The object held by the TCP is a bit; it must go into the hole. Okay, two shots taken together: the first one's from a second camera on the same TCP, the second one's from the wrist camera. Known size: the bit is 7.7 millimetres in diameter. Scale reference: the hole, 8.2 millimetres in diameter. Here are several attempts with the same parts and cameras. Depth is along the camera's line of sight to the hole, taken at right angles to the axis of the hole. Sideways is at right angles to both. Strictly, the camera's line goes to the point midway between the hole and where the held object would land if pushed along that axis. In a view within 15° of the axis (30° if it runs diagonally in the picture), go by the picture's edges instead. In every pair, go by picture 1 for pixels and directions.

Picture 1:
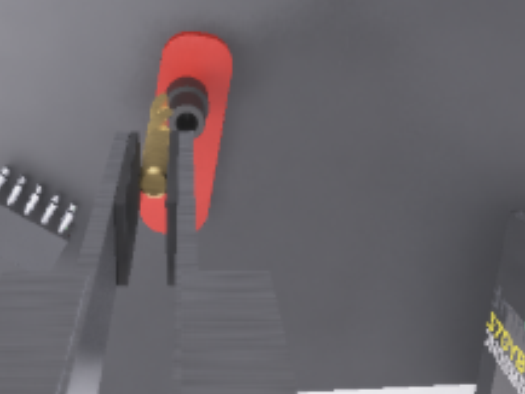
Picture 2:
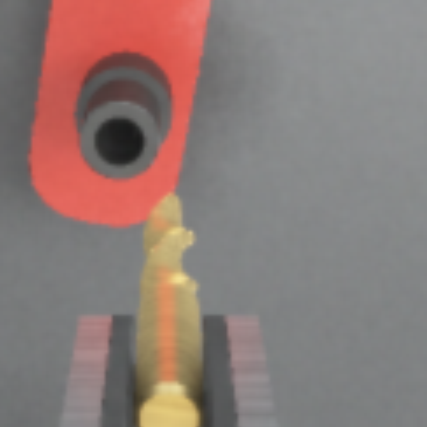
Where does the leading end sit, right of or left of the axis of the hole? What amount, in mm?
9 mm left
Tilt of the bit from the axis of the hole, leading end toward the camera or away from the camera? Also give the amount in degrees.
0°
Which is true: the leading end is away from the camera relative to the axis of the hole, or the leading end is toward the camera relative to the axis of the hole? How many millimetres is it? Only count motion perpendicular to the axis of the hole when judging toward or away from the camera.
9 mm toward
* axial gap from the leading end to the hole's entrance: 8 mm

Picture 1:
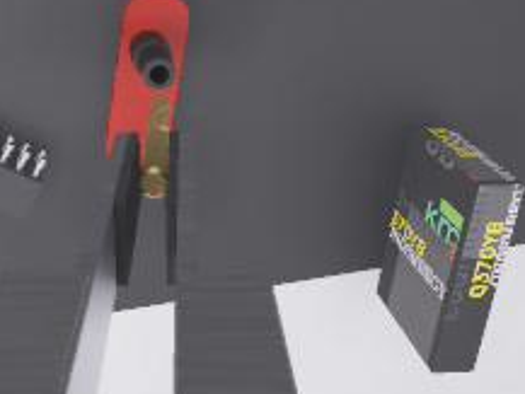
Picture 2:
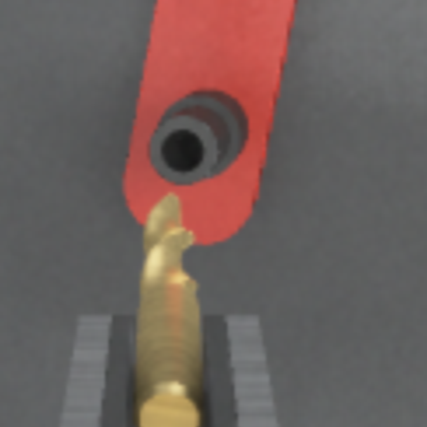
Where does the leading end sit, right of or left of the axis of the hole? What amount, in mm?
3 mm left
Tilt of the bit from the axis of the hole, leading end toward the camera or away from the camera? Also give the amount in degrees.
10° away
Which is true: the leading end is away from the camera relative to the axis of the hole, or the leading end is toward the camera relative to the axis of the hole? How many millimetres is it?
6 mm toward
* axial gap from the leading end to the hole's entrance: 38 mm

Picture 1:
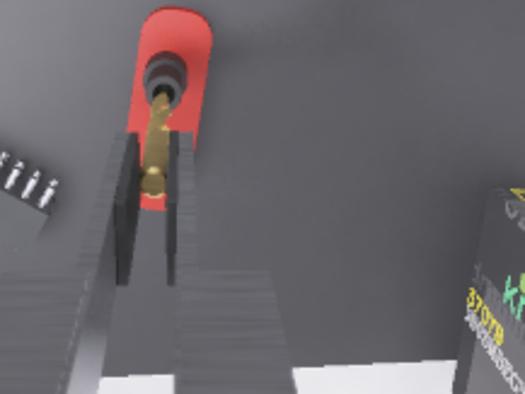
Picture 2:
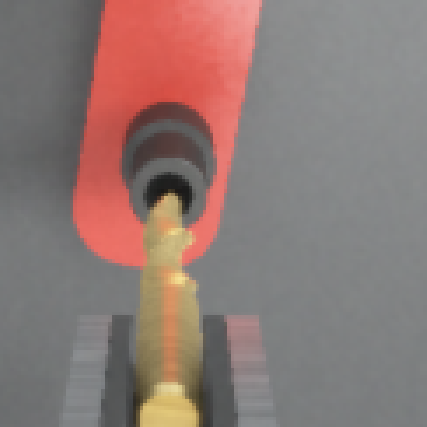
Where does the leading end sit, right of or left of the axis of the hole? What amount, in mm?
0 mm
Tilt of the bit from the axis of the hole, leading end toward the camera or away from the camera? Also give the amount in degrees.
0°
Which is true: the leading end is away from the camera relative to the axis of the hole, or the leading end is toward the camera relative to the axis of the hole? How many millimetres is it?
0 mm
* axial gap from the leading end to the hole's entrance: 11 mm

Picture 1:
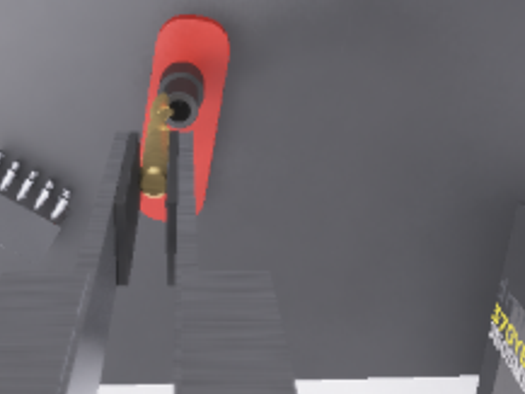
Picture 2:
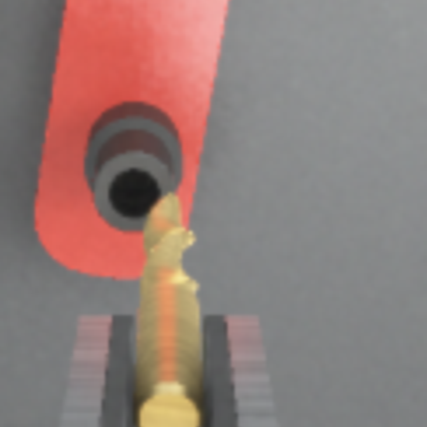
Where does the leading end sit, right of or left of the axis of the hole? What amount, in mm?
6 mm left
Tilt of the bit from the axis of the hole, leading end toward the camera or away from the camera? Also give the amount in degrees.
2° away
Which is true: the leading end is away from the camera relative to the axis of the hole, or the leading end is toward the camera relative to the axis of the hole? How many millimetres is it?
2 mm toward
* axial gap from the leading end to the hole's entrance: 1 mm

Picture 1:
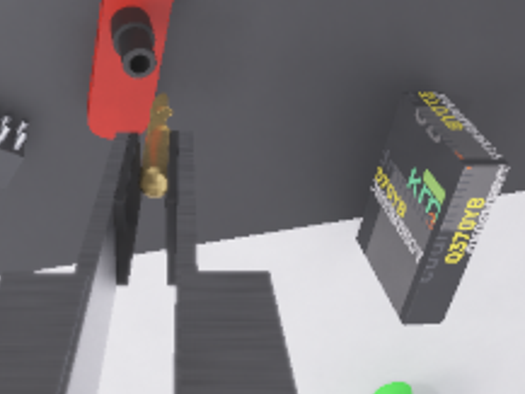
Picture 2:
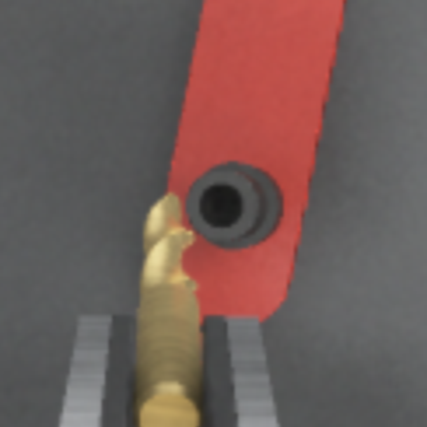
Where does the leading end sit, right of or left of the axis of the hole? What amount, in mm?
5 mm right
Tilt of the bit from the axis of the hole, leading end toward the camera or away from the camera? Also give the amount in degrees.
20° away
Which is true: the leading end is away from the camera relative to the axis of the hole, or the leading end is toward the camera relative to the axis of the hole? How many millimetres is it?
1 mm toward
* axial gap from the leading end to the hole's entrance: 30 mm
